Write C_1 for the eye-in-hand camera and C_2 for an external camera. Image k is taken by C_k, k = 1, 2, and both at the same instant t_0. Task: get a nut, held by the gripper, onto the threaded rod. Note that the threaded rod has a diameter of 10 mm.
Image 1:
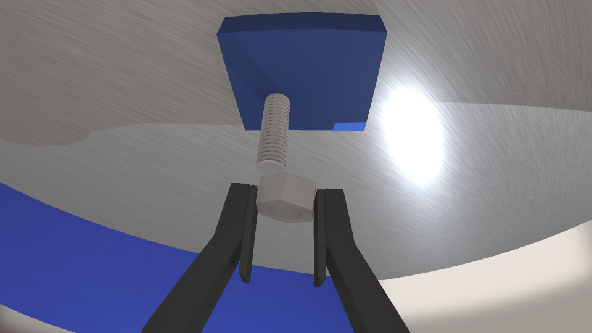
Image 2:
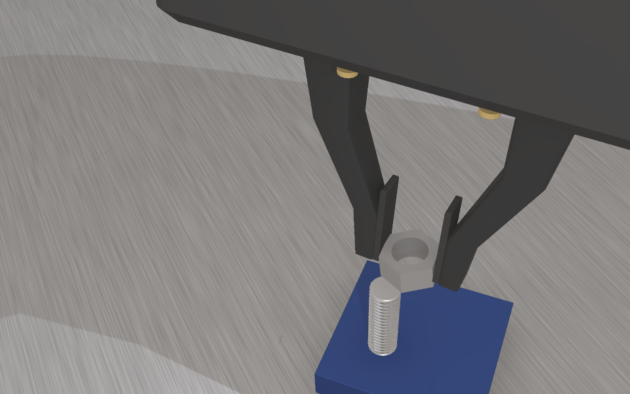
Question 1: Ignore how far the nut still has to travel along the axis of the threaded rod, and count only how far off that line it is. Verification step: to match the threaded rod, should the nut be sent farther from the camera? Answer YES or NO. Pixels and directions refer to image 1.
YES

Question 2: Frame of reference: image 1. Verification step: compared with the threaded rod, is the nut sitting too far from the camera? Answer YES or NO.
NO

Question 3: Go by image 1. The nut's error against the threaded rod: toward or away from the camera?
Toward

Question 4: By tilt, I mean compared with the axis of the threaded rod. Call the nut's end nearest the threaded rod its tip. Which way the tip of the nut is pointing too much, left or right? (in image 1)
It points too much to the right.

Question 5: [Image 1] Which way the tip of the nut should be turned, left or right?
It should be turned to the left.

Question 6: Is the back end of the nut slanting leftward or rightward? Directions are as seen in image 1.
It slants leftward.

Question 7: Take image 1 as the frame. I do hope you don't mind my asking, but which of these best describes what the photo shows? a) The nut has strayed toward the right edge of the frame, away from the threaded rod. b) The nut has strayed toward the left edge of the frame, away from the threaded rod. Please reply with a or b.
a
